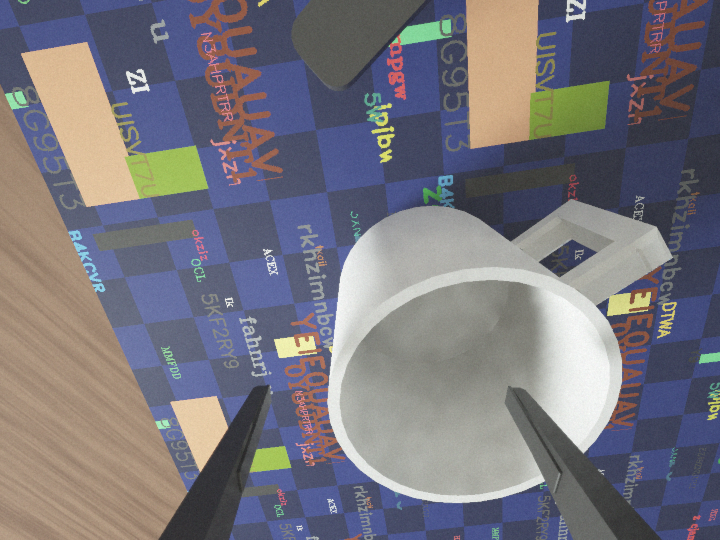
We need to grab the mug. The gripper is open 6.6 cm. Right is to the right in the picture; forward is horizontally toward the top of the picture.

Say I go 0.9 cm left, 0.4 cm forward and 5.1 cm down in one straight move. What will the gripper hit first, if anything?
Nothing
